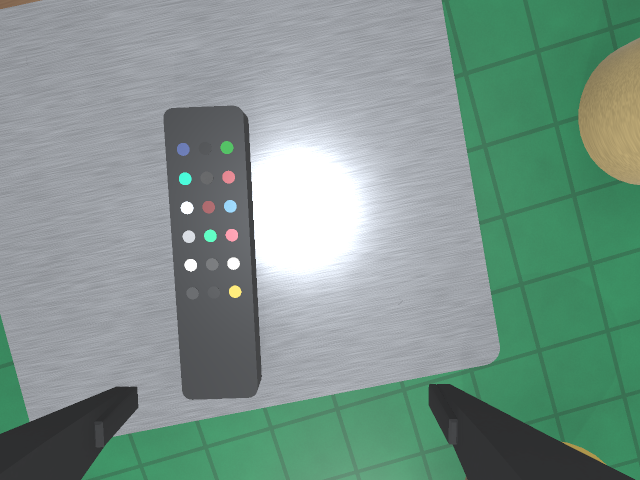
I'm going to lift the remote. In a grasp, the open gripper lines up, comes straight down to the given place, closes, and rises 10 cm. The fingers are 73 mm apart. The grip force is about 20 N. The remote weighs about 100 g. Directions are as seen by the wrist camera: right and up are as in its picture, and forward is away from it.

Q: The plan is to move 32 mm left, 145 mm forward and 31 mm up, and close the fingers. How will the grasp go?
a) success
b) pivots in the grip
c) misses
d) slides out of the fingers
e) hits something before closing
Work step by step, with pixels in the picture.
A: Open fingertips: [185, 255] and [311, 254]
Their height above the table: 8 mm
Way in: a finger hits the remote at [179, 253].
Answer: e
